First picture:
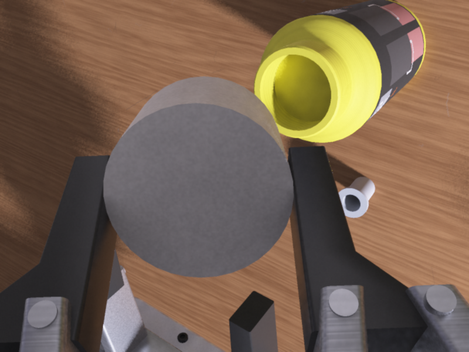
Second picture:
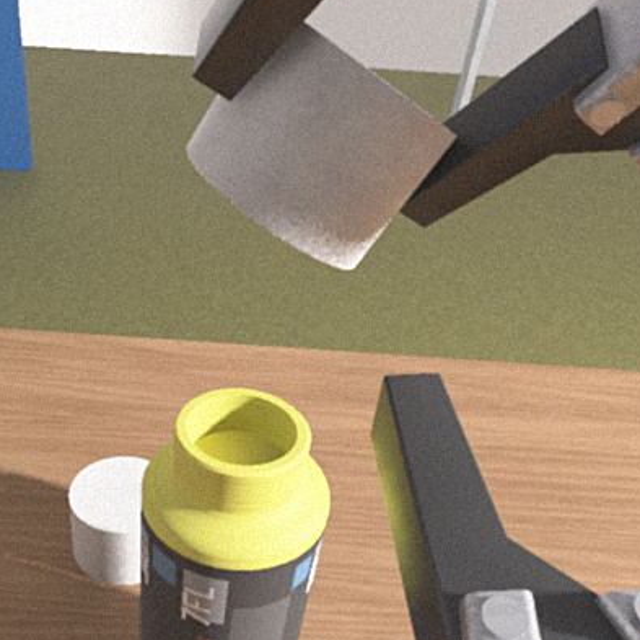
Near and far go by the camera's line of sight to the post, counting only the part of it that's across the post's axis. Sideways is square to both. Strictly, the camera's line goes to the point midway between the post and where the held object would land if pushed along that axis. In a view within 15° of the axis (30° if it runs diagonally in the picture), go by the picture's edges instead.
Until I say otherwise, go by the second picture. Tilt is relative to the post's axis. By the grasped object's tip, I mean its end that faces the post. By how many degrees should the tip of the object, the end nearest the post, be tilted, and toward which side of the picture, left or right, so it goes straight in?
28° to the right

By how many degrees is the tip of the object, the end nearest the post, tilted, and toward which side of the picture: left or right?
28° to the left

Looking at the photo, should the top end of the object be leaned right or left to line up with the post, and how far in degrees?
Left, 28°

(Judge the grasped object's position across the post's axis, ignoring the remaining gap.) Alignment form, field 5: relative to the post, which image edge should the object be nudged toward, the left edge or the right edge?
Left edge

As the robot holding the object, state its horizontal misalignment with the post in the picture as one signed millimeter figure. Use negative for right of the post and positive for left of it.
-0.6 mm

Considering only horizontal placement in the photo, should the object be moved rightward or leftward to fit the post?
It should be moved leftward.

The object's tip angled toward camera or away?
toward

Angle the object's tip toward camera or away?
away

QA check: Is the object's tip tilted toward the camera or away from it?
The tip is tilted 10° toward the camera.

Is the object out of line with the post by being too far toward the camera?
Yes

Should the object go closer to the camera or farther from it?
Farther
